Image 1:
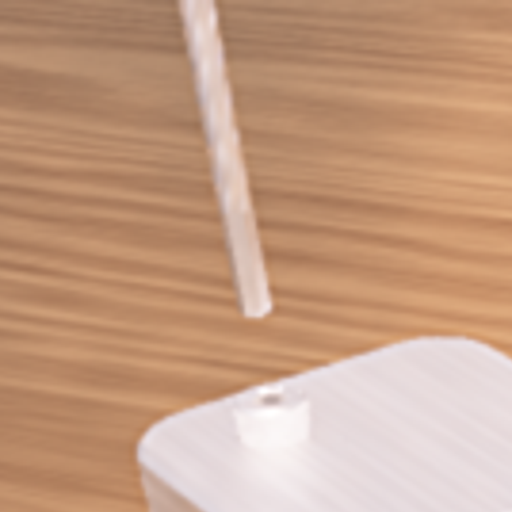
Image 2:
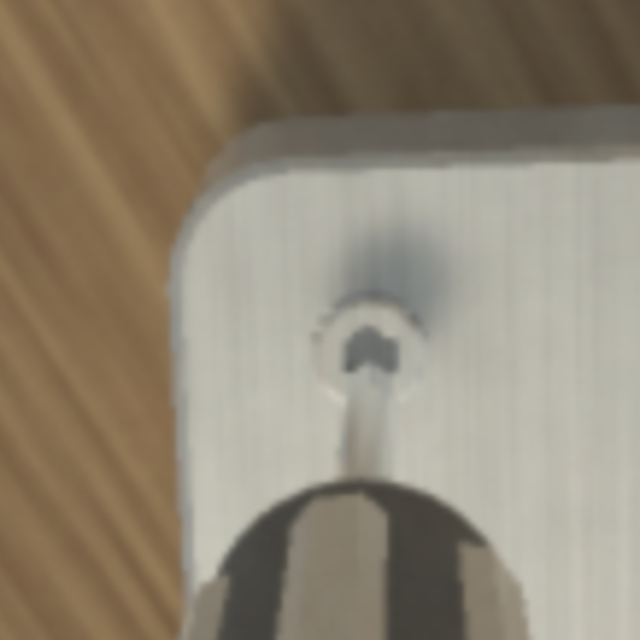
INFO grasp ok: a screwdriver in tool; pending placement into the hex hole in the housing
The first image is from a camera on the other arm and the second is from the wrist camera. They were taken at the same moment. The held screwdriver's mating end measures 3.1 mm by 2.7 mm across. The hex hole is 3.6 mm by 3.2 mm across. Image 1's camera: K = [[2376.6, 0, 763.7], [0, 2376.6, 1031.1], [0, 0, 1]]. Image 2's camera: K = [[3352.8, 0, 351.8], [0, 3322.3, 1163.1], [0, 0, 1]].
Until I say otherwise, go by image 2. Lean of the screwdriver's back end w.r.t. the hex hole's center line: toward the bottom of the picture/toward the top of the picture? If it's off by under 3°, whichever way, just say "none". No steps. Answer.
none
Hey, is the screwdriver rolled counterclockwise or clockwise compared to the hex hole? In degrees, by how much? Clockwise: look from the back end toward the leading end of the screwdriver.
Can't tell exactly from this view: probably between 11° clockwise and 16° counterclockwise. I'd look again from closer, or from another side.
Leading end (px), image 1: x=255, y=312
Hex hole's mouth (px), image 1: x=269, y=397
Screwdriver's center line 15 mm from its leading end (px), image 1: x=225, y=153
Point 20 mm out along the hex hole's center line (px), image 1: x=231, y=192
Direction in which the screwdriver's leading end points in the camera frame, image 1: [0.05, 0.77, 0.64]
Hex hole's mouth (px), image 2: x=369, y=356
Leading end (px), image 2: x=370, y=387
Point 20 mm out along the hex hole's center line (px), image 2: x=371, y=409
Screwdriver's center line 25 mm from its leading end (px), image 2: x=367, y=462
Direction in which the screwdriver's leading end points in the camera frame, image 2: [0.01, -0.38, 0.93]
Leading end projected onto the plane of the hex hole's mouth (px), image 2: x=369, y=365
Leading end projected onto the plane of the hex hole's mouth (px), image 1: x=271, y=399
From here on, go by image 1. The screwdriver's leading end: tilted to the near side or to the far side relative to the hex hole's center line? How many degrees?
0°
